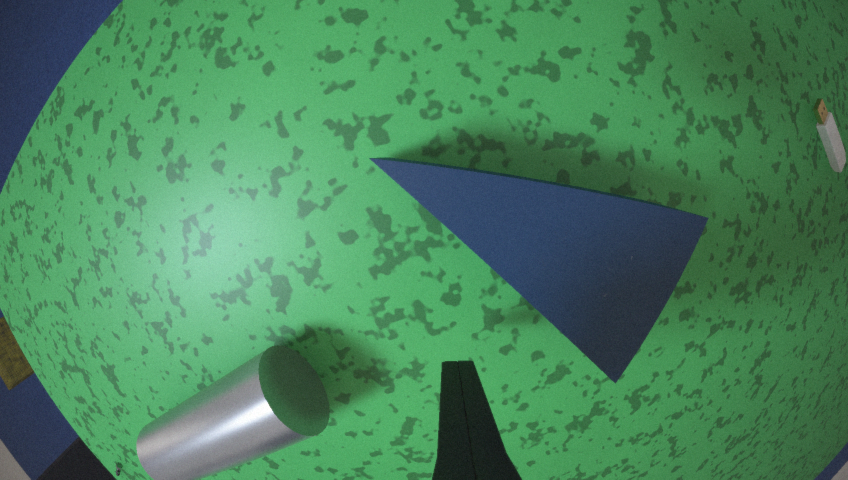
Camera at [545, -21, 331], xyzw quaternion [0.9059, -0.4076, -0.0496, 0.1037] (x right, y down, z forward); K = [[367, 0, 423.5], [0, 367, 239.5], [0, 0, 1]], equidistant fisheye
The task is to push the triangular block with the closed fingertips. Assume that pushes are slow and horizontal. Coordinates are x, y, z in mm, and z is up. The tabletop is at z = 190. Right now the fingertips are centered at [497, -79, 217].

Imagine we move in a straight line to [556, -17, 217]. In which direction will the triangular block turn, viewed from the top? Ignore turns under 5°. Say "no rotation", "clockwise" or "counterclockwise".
clockwise

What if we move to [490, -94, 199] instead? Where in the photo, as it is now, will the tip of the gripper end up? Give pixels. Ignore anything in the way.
[468, 372]

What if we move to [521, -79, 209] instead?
[498, 312]
